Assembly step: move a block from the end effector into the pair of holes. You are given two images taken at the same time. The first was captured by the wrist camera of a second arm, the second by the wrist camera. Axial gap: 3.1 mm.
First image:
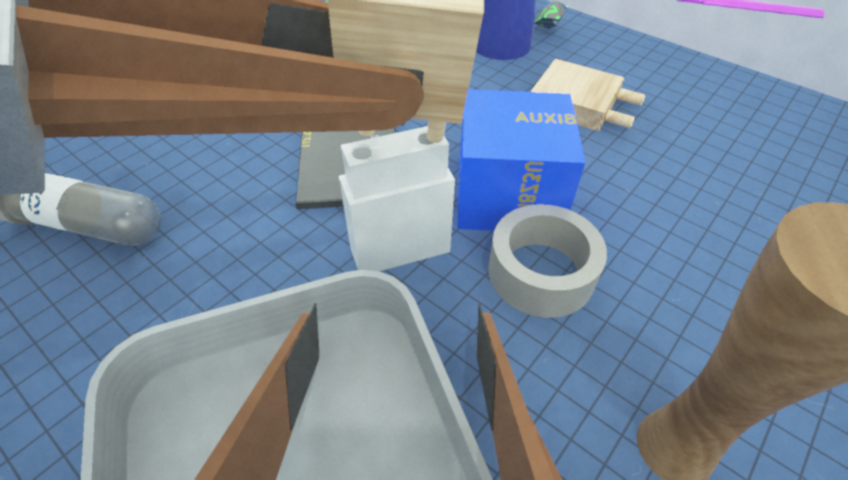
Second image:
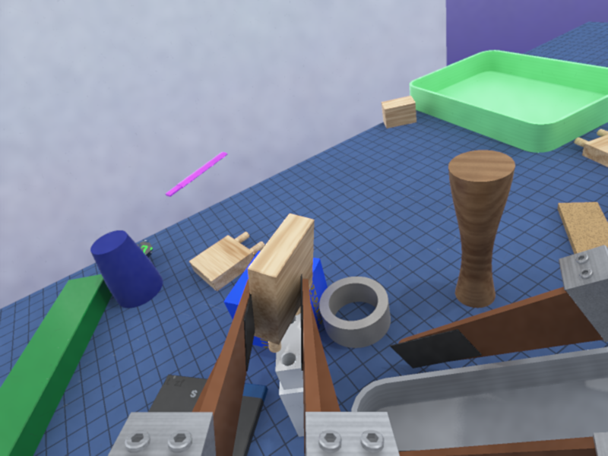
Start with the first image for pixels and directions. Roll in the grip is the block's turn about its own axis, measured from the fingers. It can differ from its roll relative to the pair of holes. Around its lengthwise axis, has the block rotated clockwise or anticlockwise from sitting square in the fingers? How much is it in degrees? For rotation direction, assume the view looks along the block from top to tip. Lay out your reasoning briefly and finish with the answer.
Across its tip, its midline runs from (358, 129) to (443, 138)
Square in the fingers, that would run from (359, 143) to (440, 125)
So it's rolled about 23° clockwise
Final answer: Clockwise, 23°

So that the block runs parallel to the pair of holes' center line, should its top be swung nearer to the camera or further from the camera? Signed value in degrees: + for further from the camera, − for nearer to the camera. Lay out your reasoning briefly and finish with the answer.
Tip at (401, 134)
30 mm back along its center line: (404, 61)
If it were straight, that would be at (397, 46)
The difference has a component of 12.2 px nearer to the camera
At about 1.87 px/mm, that's 12.2 / 1.87 = 6.5 mm
Its top leans asin(6.5 / 30) = 13° that way, so its tip points further from the camera
Final answer: 13

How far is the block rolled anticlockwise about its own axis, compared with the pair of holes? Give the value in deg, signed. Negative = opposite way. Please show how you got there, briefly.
Across its tip, its midline runs from (358, 129) to (443, 138)
Matched to the pair of holes, that would run from (359, 143) to (440, 125)
So it's rolled about 23° clockwise
Final answer: -23

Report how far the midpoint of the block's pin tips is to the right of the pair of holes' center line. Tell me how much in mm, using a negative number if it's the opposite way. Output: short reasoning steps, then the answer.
Tip at (401, 134), pair of holes at (395, 144)
Gap along the axis ≈ 3.1 mm
Pushed straight in, it lands at (401, 141)
Its miss has a component of 6.5 px to the right
Scale that way ≈ 3.06 px/mm
Offset = 6.5 / 3.06 = 2.1 mm
Final answer: 2.1

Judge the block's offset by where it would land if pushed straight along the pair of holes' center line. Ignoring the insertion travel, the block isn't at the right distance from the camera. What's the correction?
Bring it closer to the camera.

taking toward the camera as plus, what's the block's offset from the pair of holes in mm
-1.4 mm
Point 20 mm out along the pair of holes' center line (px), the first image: (392, 90)
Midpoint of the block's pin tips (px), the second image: (285, 329)
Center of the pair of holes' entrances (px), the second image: (288, 337)
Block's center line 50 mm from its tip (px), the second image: (283, 245)
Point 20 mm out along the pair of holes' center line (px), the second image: (277, 308)
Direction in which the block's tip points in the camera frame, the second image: [0.00, 0.80, 0.60]
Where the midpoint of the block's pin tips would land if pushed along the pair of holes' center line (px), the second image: (287, 333)

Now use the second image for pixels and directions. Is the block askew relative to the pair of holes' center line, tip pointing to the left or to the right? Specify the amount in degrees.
Left, 12°

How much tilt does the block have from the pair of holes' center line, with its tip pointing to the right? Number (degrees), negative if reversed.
-12
